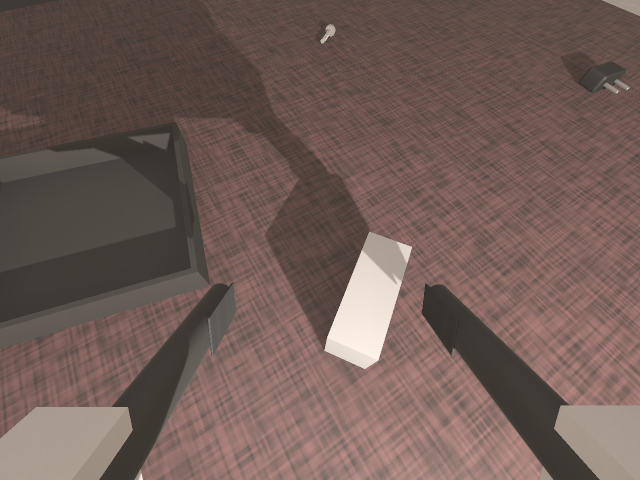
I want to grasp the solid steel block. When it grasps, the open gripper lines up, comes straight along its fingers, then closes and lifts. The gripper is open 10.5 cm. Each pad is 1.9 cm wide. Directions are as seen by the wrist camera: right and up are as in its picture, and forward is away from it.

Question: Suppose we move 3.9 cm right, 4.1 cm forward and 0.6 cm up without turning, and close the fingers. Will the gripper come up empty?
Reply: No

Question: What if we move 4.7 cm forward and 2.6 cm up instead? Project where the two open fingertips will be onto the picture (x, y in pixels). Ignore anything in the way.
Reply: [254, 248] and [399, 249]

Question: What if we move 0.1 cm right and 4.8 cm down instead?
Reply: [237, 383] and [425, 383]

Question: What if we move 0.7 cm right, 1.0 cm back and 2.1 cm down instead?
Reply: [242, 341] and [443, 342]

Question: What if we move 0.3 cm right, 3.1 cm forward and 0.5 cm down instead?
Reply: [252, 295] and [410, 296]
